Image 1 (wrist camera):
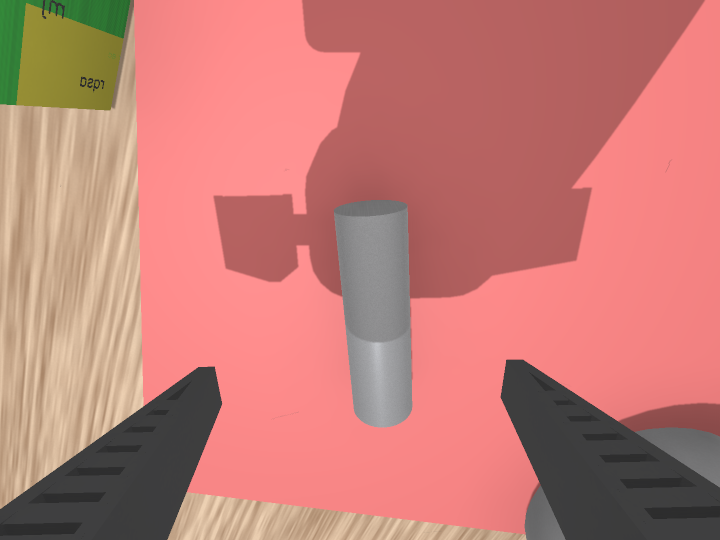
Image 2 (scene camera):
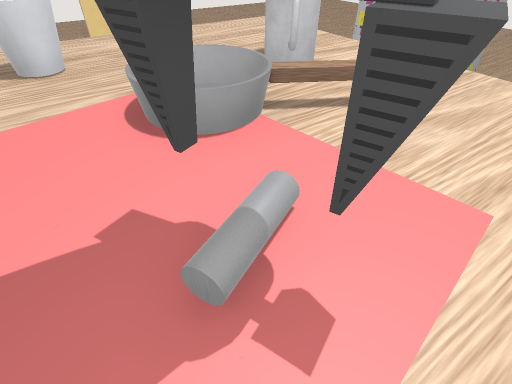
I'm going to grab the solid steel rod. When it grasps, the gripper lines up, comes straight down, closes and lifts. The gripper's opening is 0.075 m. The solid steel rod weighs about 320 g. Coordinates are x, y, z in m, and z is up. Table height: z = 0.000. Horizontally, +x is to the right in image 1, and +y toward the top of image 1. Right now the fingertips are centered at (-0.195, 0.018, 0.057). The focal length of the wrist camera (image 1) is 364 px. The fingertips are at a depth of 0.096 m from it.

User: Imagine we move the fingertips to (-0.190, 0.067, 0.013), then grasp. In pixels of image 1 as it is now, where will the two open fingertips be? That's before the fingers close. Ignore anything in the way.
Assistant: (258, 175) and (489, 170)

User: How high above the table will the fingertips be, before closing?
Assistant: 0.013 m

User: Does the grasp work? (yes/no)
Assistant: no

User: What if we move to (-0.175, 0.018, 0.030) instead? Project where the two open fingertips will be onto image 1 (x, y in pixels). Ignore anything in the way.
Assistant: (307, 331) and (533, 326)
